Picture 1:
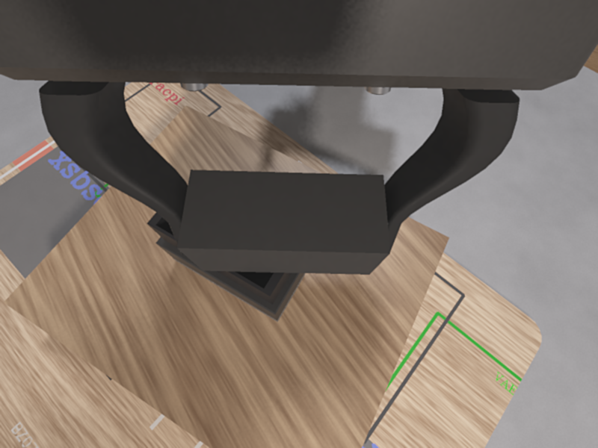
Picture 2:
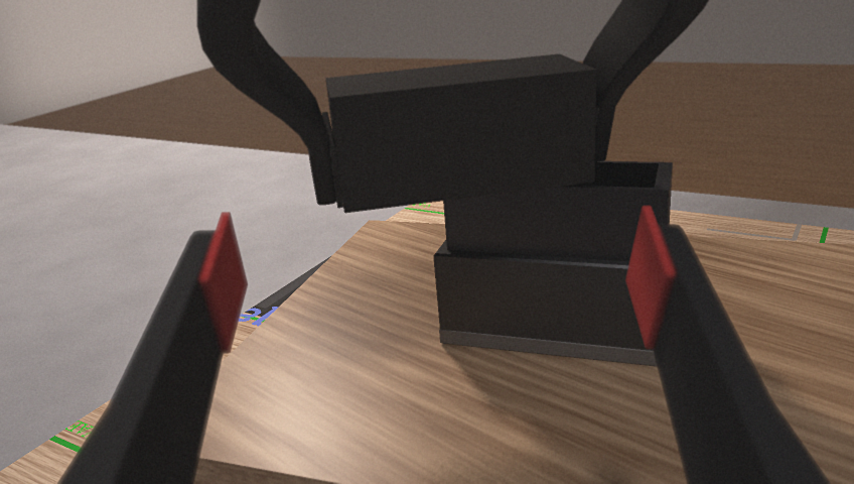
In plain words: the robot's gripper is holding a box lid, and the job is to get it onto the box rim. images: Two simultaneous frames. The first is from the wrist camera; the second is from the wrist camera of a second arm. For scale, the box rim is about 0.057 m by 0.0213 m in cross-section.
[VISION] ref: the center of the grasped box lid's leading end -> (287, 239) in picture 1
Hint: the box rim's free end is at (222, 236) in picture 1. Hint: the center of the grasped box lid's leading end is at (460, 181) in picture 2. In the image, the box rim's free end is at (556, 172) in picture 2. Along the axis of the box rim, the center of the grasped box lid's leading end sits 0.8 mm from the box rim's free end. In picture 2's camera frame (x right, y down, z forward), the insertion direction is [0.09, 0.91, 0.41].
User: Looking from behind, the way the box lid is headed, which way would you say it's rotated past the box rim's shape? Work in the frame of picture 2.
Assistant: Counterclockwise.

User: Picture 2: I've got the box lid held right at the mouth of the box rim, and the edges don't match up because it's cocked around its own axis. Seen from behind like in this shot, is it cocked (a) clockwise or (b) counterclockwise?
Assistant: b

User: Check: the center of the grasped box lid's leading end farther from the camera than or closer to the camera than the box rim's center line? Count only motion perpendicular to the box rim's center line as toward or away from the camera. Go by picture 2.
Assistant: Closer

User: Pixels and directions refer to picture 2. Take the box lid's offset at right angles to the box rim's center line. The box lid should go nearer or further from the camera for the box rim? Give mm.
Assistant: Further, 5.5 mm.

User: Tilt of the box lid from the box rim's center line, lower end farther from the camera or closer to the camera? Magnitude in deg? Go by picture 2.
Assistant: Closer, 1 degree

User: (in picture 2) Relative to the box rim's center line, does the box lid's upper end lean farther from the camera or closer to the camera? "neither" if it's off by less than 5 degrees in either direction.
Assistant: neither

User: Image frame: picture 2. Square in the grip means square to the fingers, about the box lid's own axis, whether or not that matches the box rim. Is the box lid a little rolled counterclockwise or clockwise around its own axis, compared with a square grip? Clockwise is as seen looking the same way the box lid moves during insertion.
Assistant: Clockwise
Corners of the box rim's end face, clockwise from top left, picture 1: (180, 183), (298, 248), (269, 296), (146, 223)
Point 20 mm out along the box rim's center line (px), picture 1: (210, 214)
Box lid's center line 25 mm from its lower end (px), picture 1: (285, 213)
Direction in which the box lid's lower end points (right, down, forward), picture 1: [-0.02, 0.36, 0.93]
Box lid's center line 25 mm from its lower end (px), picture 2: (455, 84)
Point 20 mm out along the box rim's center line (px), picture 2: (555, 96)
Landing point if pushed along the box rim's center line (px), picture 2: (461, 184)
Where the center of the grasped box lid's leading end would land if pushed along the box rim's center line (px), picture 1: (287, 240)

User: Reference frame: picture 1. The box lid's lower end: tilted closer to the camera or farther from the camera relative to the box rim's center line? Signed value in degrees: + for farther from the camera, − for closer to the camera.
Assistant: 0

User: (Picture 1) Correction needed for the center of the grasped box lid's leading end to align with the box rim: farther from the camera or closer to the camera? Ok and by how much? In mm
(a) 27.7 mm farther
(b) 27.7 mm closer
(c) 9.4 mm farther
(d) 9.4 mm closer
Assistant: c

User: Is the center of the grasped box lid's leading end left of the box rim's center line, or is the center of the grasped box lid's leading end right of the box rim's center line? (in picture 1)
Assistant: Right
